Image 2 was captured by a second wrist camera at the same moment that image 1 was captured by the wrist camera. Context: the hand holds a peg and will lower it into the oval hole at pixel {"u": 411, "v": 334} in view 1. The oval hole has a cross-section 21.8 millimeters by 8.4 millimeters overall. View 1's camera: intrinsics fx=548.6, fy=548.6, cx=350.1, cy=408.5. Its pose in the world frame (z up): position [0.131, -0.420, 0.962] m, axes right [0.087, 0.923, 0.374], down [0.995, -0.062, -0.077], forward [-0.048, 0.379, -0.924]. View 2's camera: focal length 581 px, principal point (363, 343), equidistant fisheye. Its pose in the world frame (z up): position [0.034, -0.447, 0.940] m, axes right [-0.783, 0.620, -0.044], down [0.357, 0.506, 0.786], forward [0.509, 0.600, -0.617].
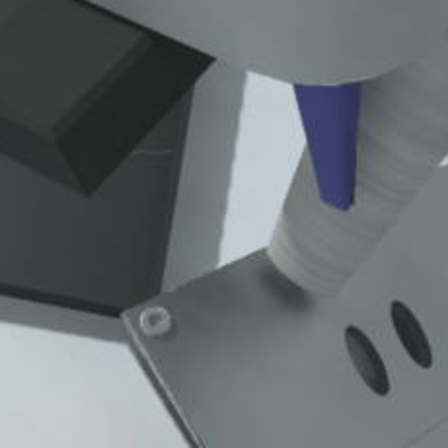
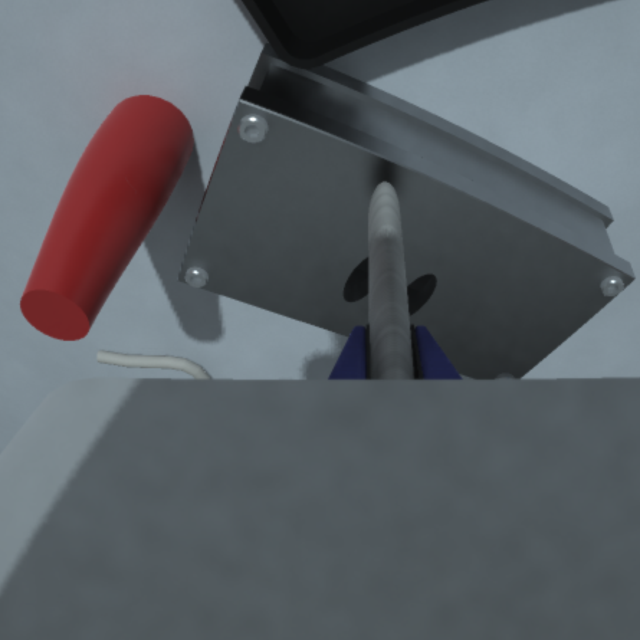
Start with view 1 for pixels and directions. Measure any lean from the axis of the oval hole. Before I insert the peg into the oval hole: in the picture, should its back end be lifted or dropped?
Dropped
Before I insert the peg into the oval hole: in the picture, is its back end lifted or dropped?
Lifted
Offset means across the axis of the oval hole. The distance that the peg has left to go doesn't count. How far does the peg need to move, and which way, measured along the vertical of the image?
11.4 mm toward the bottom
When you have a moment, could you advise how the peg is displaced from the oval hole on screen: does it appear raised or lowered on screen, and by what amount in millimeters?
Raised, 11.4 mm
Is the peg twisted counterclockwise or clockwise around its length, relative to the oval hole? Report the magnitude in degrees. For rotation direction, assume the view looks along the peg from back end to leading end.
counterclockwise, 25.7°
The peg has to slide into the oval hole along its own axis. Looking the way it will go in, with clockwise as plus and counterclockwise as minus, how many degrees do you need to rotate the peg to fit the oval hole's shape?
+25.7°
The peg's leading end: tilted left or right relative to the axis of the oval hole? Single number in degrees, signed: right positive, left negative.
3.7
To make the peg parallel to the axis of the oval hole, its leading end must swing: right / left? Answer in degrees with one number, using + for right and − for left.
-3.7
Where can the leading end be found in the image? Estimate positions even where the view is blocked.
(301, 272)
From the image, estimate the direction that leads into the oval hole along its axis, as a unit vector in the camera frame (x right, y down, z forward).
[-0.37, 0.08, 0.92]
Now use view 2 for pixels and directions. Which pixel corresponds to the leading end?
(384, 218)
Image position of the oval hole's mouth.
(414, 297)
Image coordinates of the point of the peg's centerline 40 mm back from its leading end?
(389, 337)
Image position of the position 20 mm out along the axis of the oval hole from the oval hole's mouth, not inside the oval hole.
(414, 352)
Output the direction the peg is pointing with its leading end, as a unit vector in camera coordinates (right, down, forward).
[0.00, -0.72, 0.70]
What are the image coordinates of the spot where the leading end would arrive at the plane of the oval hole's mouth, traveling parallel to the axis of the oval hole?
(384, 199)
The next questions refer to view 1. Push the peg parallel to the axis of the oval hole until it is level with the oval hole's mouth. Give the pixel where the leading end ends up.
(293, 281)
